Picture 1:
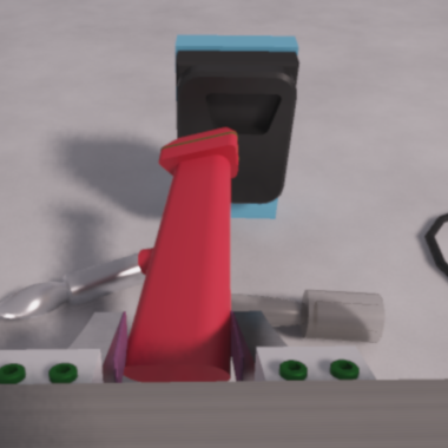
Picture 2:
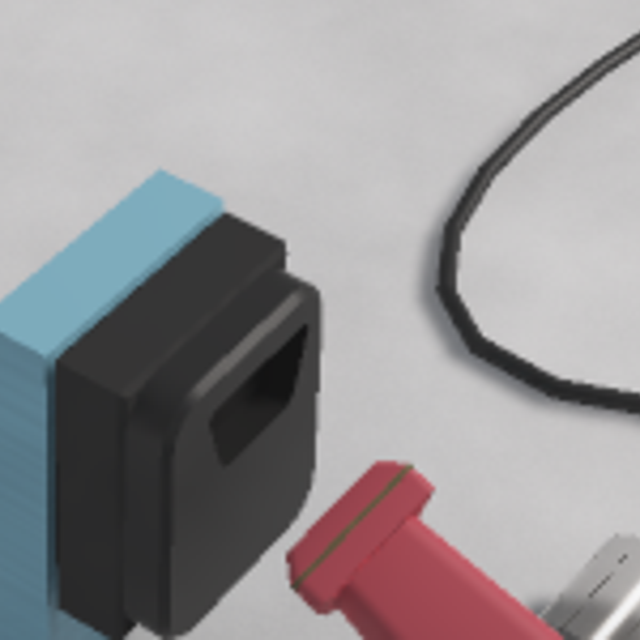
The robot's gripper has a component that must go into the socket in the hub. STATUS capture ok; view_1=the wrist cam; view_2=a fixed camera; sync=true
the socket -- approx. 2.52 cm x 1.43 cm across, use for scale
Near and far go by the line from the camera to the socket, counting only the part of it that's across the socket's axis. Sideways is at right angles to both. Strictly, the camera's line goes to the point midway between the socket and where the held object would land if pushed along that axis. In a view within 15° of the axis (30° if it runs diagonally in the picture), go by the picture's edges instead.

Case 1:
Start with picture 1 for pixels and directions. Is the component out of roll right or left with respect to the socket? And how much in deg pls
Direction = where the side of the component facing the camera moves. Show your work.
Across its tip, its midline runs from (179, 151) to (233, 139)
Matched to the socket, that would run from (176, 143) to (235, 147)
So it's rolled about 22° left
Answer: 22° left
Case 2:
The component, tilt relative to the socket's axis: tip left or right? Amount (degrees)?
5° right
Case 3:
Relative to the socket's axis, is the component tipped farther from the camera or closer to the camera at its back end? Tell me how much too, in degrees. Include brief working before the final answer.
Tip at (205, 145)
50 mm back along its center line: (185, 287)
If it were straight, that would be at (200, 244)
The difference has a component of 51.2 px farther from the camera
At about 3.09 px/mm, that's 51.2 / 3.09 = 16.6 mm
Its back end leans asin(16.6 / 50) = 19° that way, so its tip points closer to the camera
Answer: 19° farther
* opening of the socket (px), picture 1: (242, 114)
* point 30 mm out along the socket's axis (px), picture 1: (245, 157)
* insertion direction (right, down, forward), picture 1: [0.05, -0.67, 0.74]
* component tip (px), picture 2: (330, 515)
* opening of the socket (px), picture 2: (259, 401)
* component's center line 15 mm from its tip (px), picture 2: (404, 589)
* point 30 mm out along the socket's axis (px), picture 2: (423, 488)
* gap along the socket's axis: 21.6 mm
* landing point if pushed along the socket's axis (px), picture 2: (211, 451)
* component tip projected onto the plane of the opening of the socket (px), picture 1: (207, 115)
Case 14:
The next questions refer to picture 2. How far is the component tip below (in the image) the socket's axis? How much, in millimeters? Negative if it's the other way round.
+9.6
